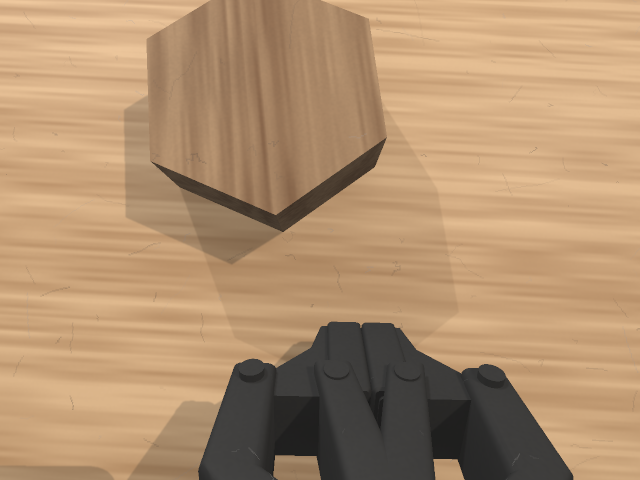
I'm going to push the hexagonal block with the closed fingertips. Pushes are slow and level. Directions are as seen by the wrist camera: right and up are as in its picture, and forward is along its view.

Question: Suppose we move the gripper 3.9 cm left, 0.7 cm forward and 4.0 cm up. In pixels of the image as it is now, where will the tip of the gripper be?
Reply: [201, 183]

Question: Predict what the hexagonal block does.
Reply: It slides, and turns clockwise by about 30° (seen from above).
